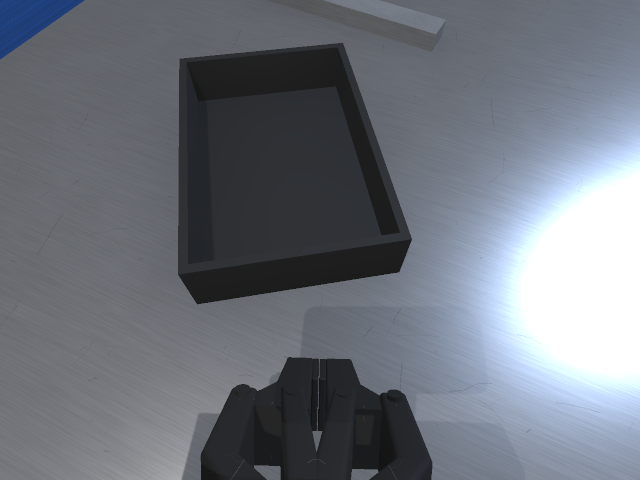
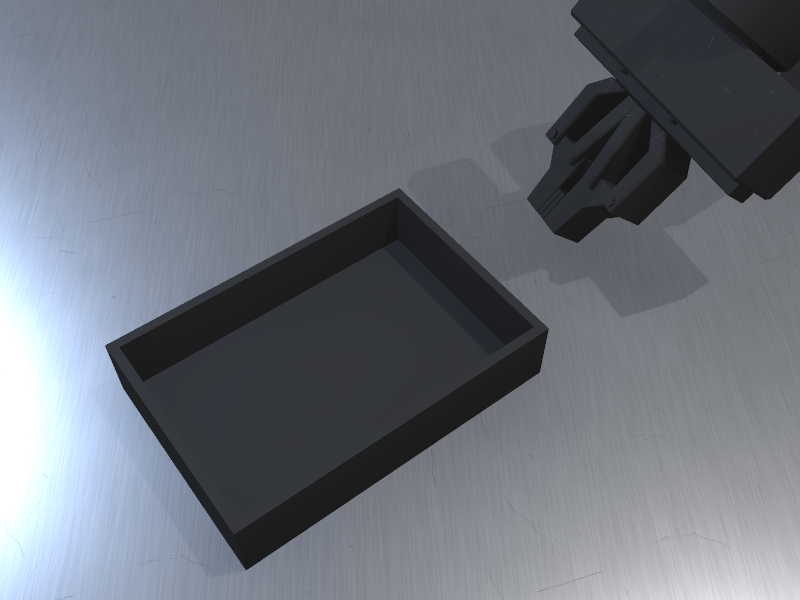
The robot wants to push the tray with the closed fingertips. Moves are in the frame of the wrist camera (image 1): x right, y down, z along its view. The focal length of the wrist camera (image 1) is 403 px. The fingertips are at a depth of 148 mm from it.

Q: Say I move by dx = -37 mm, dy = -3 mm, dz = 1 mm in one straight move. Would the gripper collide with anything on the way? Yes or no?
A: No

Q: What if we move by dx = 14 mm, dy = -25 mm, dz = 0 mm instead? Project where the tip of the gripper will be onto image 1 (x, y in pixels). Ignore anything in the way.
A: [357, 314]

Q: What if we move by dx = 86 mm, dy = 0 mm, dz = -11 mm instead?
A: [571, 394]
